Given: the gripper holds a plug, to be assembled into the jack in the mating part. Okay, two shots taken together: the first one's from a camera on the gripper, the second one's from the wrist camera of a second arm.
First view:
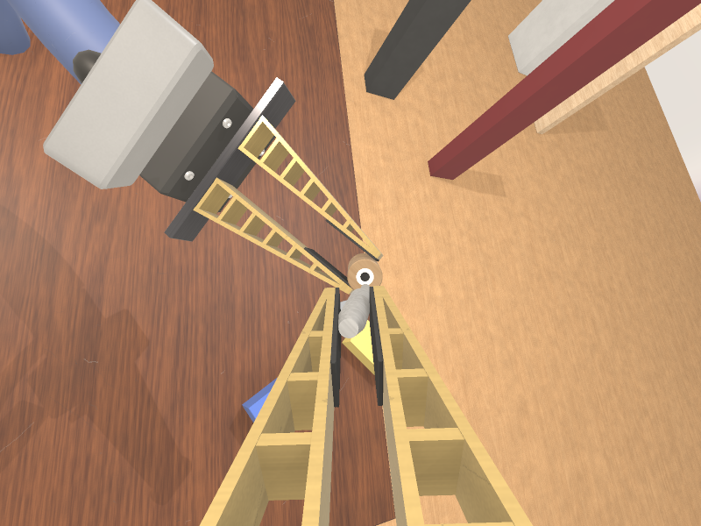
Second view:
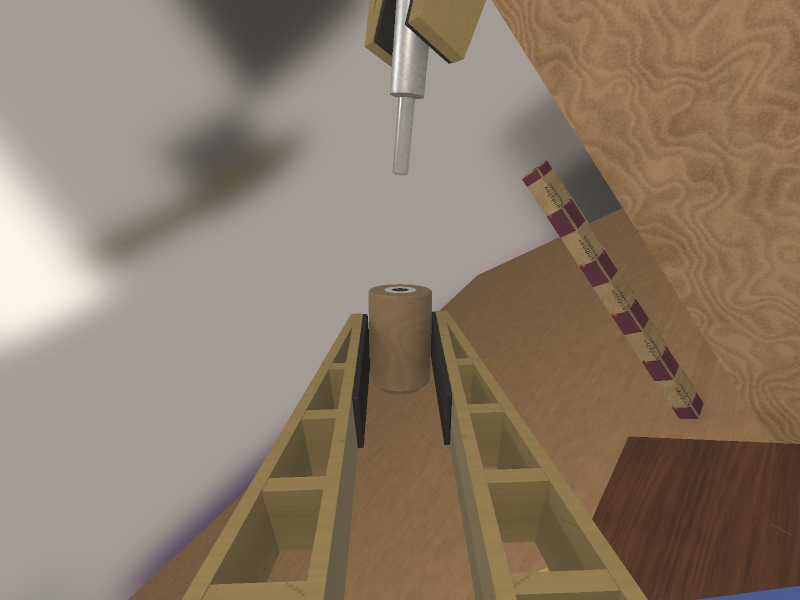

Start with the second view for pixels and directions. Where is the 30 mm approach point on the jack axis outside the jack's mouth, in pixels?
(400, 175)

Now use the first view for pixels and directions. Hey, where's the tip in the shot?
(365, 288)

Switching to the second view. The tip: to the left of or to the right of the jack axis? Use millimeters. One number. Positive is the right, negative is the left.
0

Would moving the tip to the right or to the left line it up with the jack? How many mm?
0 mm

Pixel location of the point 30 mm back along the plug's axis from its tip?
(411, 37)

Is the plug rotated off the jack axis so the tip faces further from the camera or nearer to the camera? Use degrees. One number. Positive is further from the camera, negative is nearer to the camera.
6.1

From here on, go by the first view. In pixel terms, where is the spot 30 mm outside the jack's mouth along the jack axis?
(367, 290)

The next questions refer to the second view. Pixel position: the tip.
(400, 175)

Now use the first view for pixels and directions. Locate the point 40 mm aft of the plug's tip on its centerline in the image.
(352, 318)

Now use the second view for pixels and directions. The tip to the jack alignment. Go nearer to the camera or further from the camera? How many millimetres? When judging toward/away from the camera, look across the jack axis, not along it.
further, 1 mm

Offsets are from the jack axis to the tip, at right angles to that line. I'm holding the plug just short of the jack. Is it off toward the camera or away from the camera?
It's off toward the camera.

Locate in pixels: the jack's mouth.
(400, 289)

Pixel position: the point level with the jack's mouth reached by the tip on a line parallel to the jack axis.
(399, 290)

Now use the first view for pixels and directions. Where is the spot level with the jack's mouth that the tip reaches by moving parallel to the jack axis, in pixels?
(363, 275)

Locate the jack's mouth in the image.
(365, 276)

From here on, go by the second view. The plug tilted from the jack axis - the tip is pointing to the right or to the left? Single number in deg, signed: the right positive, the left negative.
-4.9

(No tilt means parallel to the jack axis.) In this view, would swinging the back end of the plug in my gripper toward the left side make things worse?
No
